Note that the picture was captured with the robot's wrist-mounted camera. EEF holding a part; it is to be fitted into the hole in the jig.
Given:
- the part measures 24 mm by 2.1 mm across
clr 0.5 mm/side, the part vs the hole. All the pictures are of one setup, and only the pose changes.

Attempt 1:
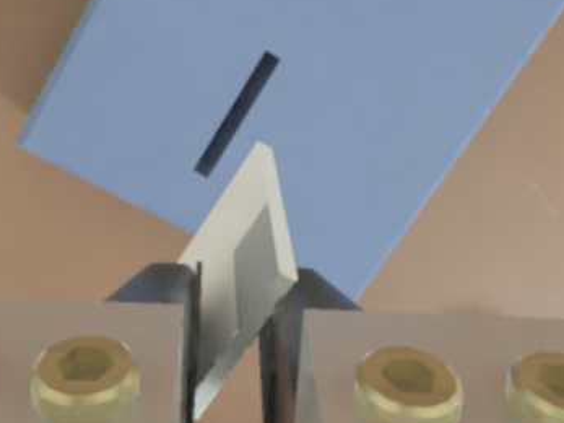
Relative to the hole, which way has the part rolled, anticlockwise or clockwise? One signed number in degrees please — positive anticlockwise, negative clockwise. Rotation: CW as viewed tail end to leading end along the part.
-2
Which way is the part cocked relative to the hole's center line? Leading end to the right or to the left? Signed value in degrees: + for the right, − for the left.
-1
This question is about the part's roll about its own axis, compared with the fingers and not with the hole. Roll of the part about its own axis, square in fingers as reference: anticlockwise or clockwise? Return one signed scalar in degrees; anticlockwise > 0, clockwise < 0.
-29
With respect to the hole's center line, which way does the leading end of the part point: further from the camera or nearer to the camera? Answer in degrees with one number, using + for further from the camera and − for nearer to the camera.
-1
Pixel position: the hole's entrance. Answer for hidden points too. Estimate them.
[236, 115]
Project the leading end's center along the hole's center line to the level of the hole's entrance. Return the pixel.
[219, 139]
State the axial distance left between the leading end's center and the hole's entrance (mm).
28

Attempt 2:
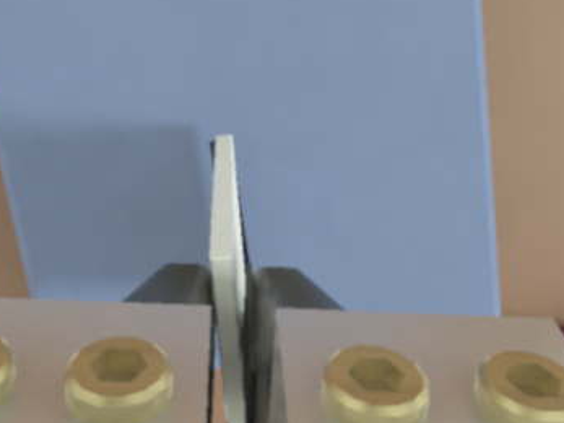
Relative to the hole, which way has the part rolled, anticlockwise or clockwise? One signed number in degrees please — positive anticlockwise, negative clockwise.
-3
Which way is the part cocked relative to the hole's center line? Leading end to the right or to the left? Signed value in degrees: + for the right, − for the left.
4
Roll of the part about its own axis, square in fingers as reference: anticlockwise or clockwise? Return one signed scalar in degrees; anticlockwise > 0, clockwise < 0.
7
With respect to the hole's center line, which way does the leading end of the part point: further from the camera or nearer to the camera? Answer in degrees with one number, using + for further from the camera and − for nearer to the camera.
-2
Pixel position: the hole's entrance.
[232, 222]
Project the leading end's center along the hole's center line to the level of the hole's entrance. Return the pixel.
[230, 207]
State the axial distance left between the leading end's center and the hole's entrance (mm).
3
